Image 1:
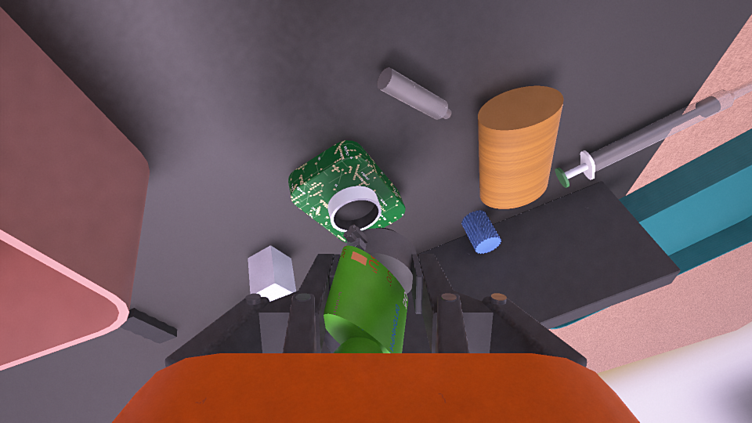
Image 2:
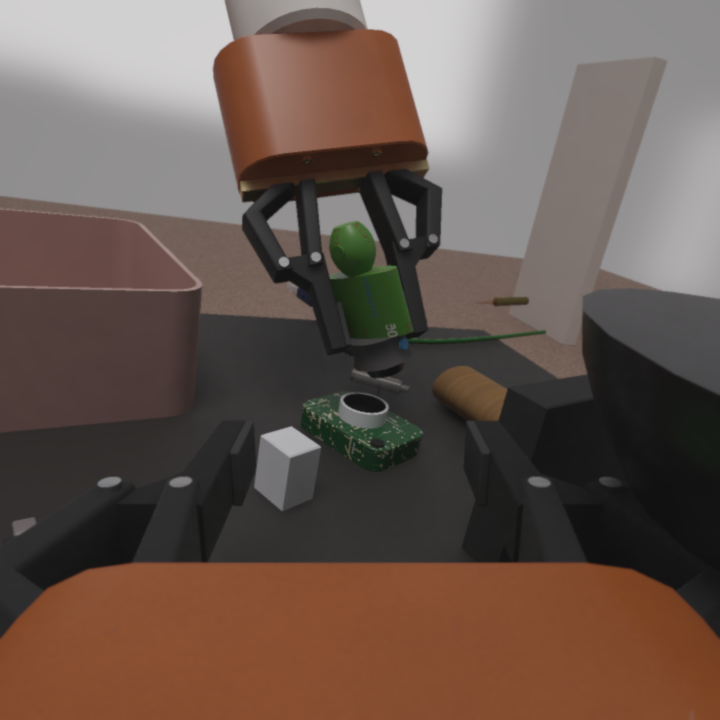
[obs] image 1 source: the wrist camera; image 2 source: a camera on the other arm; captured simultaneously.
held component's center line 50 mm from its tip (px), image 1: x=362, y=346
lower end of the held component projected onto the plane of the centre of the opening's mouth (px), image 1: x=373, y=212

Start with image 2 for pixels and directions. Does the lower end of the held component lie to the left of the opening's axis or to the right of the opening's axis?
right
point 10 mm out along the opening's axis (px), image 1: x=361, y=232
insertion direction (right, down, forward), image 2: [-0.17, 0.92, 0.35]
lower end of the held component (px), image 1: x=383, y=242
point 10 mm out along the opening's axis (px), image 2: x=368, y=384
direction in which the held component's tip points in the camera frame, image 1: [0.16, -0.66, 0.73]
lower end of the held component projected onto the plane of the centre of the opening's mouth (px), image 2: x=379, y=403
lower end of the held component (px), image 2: x=386, y=370
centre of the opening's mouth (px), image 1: x=356, y=215
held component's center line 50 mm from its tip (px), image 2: x=359, y=272

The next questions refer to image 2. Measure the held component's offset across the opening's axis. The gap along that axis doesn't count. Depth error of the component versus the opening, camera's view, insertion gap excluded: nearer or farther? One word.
farther

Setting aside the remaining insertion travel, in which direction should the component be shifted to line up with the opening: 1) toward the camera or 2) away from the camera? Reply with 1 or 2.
1
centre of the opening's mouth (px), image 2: x=364, y=403
